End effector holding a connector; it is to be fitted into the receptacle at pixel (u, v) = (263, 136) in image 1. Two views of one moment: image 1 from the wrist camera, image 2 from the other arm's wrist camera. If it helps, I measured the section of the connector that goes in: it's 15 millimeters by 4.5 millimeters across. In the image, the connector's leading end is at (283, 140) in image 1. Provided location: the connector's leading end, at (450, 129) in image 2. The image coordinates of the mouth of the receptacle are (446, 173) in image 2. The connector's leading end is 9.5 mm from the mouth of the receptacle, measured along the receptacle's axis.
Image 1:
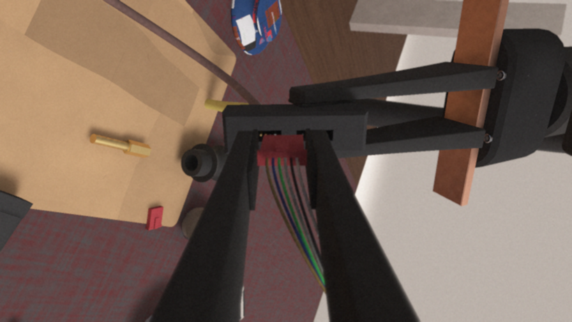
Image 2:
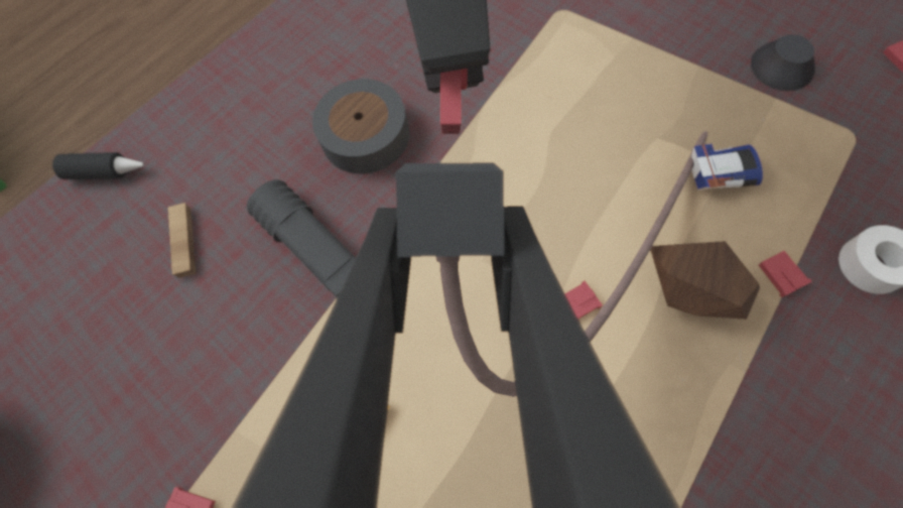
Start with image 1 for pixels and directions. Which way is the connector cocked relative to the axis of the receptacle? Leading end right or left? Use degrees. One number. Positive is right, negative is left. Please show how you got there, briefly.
Leading end at (283, 140)
20 mm back along its center line: (282, 157)
If it were straight, that would be at (283, 158)
The difference has a component of 1.4 px left
At about 2.98 px/mm, that's 1.4 / 2.98 = 0.5 mm
Its tail end leans asin(0.5 / 20) = 1° that way, so its leading end points right
Final answer: 1
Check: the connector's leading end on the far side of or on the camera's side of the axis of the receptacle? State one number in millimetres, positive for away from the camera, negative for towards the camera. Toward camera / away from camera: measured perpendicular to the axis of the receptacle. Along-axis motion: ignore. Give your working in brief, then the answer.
Image 1: leading end at (283, 140), receptacle at (263, 136)
Image 2: leading end at (450, 129), receptacle at (446, 173)
Let g be the gap along the axis, d the offset away from image 1's camera, and s the offset to the right in image 1
s ≈ 8.3 mm
In image 1 it looks 0.1 mm out along the axis: 0.3 g + 0.95 d - 0.09 s = 0.1
In image 2 it looks 9.9 mm out along the axis: 1.0 g + 0.04 s = 9.9
Solving: g = 9.6 mm, d = -2.1 mm
Final answer: -2.1
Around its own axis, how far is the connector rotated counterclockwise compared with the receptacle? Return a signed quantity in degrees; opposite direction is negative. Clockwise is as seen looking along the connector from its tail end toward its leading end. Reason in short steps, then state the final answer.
Across its leading end, its midline runs from (264, 140) to (302, 140)
Matched to the receptacle, that would run from (264, 140) to (302, 140)
So it's rolled about 0°
Final answer: 0
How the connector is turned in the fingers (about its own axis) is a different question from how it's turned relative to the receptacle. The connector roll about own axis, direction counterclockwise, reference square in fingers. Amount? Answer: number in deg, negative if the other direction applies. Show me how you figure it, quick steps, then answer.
Across its leading end, its midline runs from (264, 140) to (302, 140)
Square in the fingers, that would run from (264, 140) to (302, 140)
So it's rolled about 0°
Final answer: 0
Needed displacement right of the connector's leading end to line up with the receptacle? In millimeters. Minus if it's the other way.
-8.3
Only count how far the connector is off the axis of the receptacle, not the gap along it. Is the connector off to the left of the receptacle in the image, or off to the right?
It's off to the right.
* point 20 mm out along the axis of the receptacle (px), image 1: (260, 152)
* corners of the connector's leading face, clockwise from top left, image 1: (264, 134), (302, 134), (302, 145), (264, 145)
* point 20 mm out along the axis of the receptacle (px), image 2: (445, 90)
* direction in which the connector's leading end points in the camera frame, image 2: [0.00, 1.00, 0.08]
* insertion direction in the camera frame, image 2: [0.01, 0.99, 0.10]
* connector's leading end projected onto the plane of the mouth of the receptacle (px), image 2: (451, 171)
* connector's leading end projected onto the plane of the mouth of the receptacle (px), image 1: (283, 133)
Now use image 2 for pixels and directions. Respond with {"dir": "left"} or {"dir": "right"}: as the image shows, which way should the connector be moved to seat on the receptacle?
{"dir": "left"}
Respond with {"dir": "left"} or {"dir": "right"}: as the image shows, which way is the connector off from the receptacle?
{"dir": "right"}
